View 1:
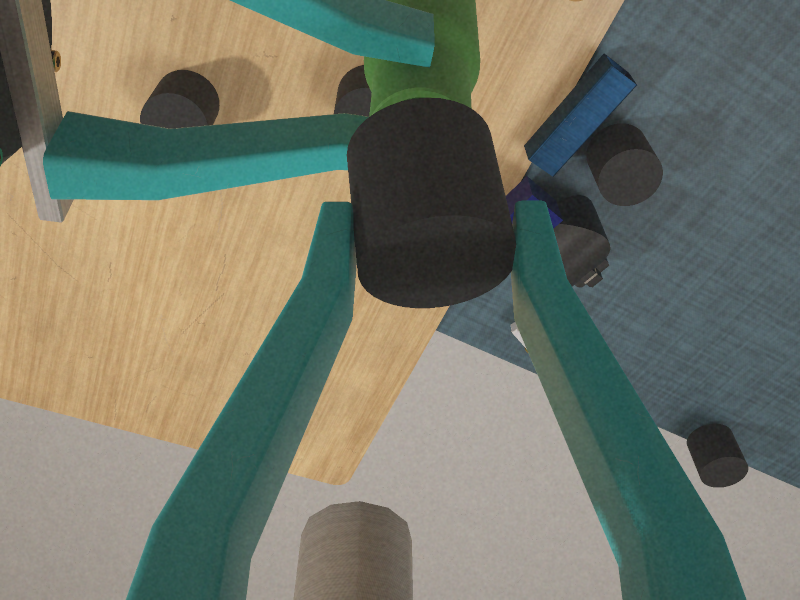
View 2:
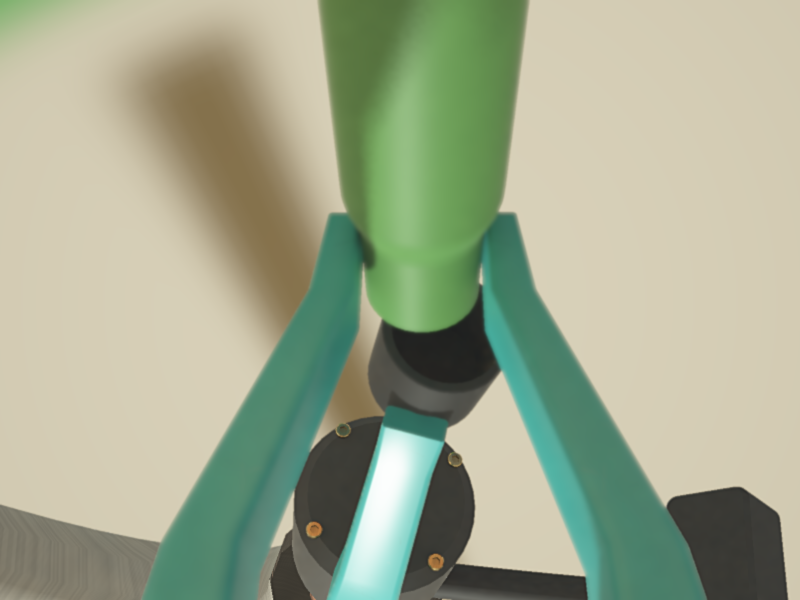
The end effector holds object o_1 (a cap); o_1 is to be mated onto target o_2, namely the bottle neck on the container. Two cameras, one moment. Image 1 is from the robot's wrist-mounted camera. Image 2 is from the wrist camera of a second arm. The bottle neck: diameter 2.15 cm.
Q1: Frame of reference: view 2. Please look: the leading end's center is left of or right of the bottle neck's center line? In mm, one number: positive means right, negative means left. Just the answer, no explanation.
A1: 5
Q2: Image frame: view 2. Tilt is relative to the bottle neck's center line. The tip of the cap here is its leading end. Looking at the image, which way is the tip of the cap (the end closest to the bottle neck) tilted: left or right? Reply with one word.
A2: right
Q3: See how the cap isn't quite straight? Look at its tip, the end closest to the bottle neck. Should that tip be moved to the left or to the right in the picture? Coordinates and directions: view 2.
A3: Left
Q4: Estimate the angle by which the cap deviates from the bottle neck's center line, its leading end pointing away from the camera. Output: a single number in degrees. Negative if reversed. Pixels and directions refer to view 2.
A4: -9
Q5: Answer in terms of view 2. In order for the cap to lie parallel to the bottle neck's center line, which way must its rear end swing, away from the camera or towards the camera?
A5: towards
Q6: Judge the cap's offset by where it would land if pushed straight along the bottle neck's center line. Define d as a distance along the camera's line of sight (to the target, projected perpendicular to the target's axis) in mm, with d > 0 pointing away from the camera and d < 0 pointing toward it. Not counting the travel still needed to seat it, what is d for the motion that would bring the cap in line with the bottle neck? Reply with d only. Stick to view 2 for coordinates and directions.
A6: 1
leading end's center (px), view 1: [419, 151]
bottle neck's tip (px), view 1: [420, 135]
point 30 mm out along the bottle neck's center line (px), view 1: [418, 233]
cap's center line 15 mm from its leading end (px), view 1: [429, 214]
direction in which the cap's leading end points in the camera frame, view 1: [-0.11, -0.85, 0.52]
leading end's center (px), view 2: [447, 329]
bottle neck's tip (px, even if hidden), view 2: [422, 286]
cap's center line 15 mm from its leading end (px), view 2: [434, 357]
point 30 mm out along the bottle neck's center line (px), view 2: [421, 368]
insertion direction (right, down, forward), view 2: [-0.02, -0.59, -0.80]
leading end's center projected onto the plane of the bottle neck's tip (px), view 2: [450, 290]
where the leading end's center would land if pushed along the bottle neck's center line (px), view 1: [420, 112]
